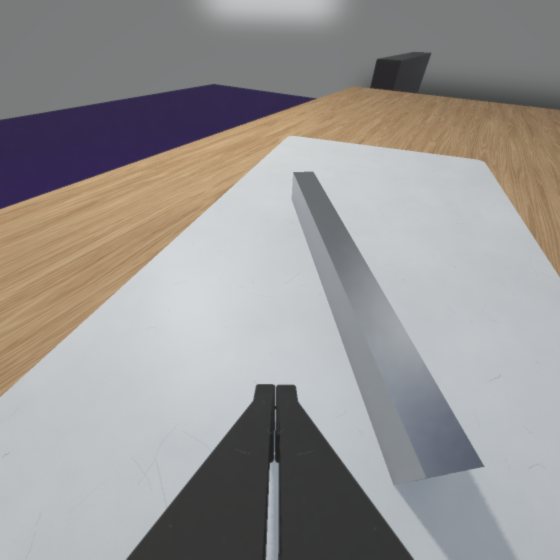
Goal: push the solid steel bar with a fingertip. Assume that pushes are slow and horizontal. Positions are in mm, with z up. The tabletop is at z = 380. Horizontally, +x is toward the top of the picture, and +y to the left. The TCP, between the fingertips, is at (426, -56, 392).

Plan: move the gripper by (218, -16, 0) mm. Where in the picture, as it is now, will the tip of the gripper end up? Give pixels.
(292, 188)

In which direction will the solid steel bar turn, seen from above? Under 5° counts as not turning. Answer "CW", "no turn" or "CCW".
no turn
